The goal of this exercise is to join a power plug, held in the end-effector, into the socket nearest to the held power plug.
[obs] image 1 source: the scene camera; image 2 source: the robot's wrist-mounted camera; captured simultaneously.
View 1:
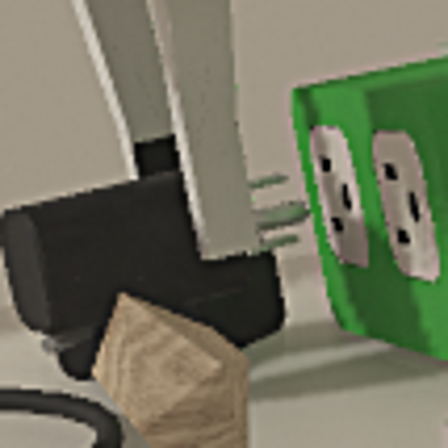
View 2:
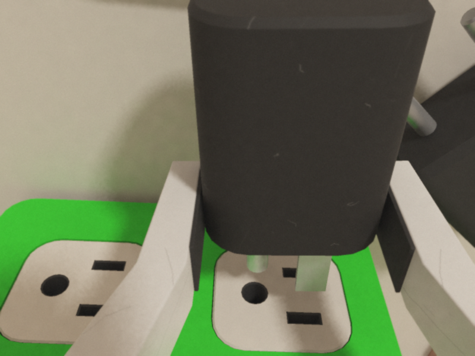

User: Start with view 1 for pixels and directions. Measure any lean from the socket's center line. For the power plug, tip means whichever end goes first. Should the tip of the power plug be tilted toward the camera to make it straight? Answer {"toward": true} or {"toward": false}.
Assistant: {"toward": true}
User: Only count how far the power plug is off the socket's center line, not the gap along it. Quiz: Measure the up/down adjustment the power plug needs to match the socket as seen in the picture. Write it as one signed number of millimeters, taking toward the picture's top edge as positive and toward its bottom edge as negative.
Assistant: +0.8 mm
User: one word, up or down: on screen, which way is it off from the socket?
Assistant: down
